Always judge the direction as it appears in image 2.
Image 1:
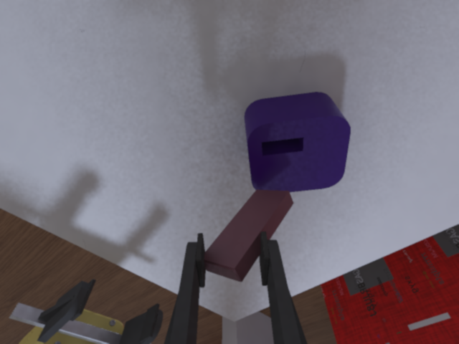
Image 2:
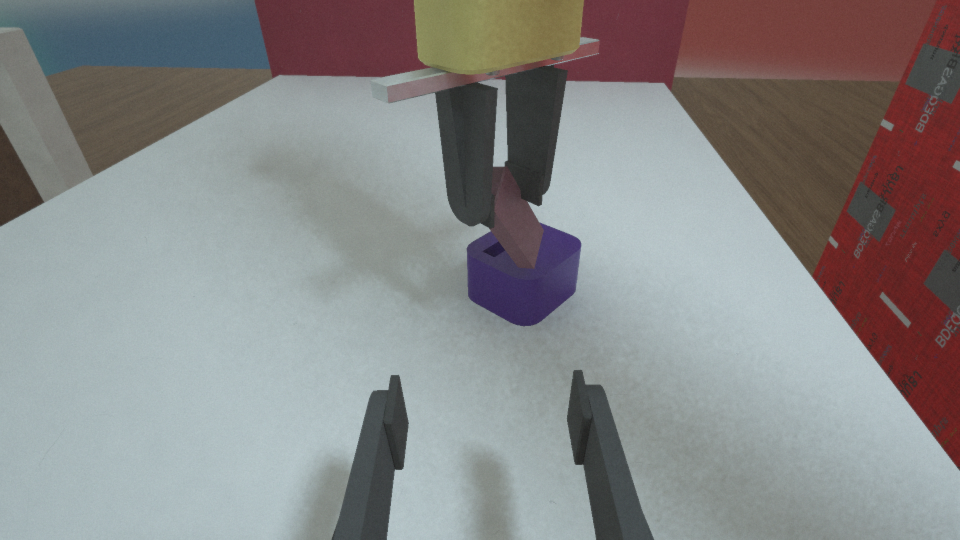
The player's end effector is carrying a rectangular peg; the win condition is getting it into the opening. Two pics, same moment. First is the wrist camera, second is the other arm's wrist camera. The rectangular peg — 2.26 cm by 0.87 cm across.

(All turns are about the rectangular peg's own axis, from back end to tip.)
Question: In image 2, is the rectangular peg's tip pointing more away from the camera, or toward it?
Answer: away
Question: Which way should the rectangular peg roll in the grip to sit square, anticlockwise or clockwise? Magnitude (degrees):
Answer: clockwise, 26.5°
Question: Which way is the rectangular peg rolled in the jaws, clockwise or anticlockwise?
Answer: anticlockwise
